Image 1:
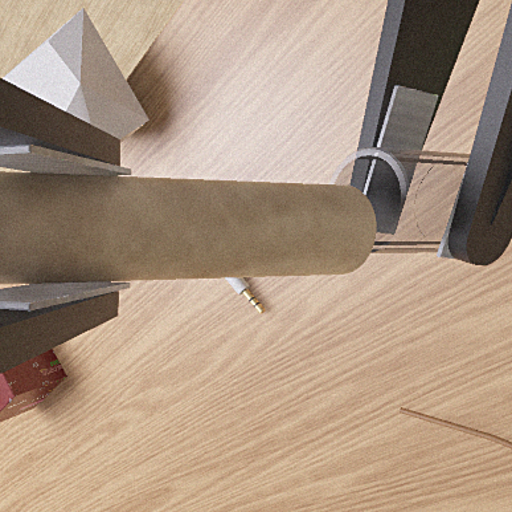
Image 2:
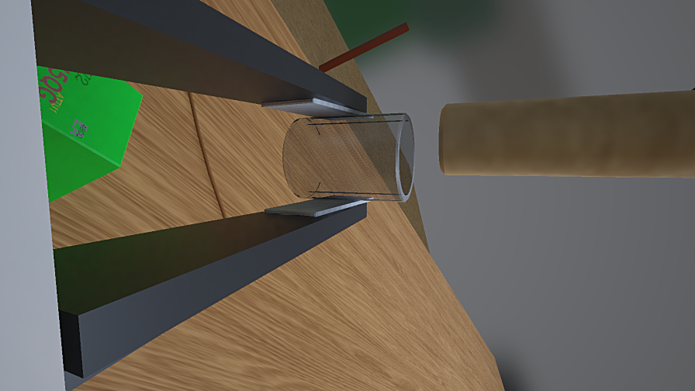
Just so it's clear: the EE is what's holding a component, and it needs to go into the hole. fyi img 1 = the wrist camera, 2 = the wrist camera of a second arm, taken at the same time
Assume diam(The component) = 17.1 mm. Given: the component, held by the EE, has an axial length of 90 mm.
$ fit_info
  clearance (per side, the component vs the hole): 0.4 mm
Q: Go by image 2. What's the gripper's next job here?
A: Shift the component 4.2 mm toward the bottom of the picture and 5.1 mm nearer to the camera. Then guide it straight in.
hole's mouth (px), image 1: [363, 200]
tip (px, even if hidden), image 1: [344, 230]
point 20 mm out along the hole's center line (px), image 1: [282, 198]
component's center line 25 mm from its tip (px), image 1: [236, 229]
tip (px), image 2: [442, 140]
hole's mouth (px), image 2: [407, 158]
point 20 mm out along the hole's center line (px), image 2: [497, 157]
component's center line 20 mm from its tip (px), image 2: [533, 138]
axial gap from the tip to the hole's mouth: 7.5 mm
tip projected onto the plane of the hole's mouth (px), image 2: [411, 140]
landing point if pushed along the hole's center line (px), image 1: [373, 230]

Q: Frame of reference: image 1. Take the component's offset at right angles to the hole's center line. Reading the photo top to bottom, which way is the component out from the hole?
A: Toward the bottom

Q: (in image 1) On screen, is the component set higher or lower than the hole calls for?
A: lower
